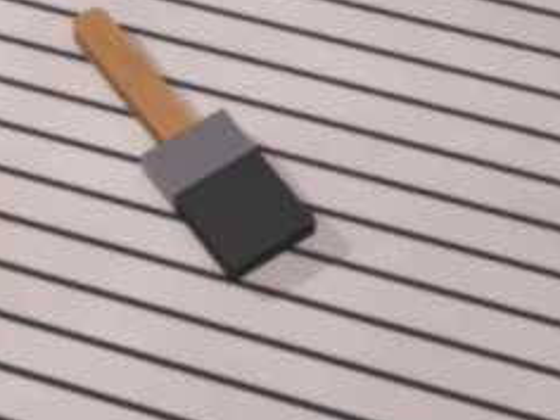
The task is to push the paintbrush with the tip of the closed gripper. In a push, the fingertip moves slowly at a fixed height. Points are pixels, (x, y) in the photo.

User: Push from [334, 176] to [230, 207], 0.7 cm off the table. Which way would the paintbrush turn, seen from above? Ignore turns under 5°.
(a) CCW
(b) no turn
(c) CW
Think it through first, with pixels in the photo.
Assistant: In the photo, it goes mostly left.
The center of mass is at [191, 149].
The push's line passes below the center of mass.
Pushing left, below the center of mass, turns it clockwise.
Answer: c
